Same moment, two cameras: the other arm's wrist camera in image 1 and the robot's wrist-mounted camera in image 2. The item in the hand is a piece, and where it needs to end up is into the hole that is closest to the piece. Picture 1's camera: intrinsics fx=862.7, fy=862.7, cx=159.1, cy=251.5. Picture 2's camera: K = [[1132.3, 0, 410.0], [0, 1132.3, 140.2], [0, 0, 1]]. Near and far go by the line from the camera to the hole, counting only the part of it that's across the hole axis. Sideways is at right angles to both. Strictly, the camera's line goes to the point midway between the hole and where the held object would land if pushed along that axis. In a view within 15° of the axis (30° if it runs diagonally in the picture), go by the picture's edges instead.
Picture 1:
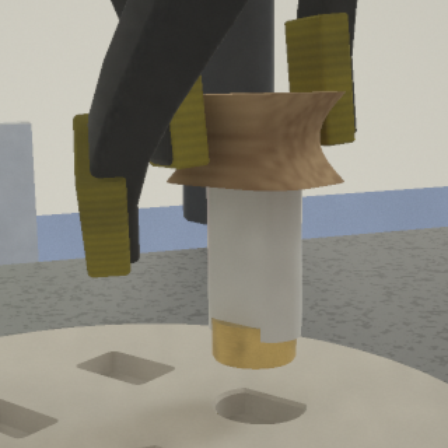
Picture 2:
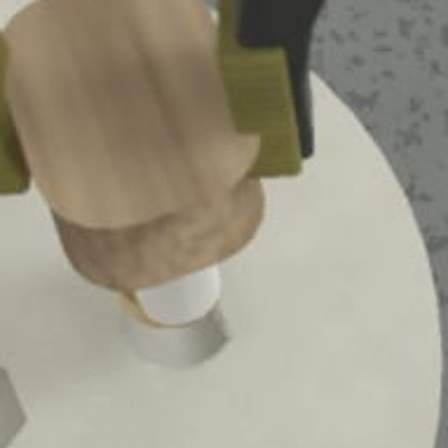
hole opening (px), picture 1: (259, 404)
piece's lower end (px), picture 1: (254, 356)
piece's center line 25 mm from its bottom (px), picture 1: (253, 246)
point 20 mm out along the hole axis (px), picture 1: (259, 319)
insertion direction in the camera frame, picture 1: [0.02, 0.98, 0.22]
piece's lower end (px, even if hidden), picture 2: (172, 278)
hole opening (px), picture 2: (179, 313)
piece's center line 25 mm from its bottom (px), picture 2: (156, 211)
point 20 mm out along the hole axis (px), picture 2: (165, 269)
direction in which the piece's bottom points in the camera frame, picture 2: [-0.08, 0.51, 0.86]
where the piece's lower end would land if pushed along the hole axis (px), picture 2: (179, 301)
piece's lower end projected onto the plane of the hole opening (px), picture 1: (253, 401)

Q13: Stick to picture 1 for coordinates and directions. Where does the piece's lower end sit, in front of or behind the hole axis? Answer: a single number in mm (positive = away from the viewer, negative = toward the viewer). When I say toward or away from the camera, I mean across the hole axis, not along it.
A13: 1.9

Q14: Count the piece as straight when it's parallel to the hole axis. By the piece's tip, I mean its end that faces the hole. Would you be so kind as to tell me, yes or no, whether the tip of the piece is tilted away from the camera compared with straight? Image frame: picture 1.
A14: No

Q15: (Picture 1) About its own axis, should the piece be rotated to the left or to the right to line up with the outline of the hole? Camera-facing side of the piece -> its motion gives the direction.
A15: right

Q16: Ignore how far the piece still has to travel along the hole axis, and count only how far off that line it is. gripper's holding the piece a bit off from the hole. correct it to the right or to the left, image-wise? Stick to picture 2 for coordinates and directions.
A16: to the left

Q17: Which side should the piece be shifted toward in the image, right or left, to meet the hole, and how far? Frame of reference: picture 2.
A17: Left, 0.6 mm
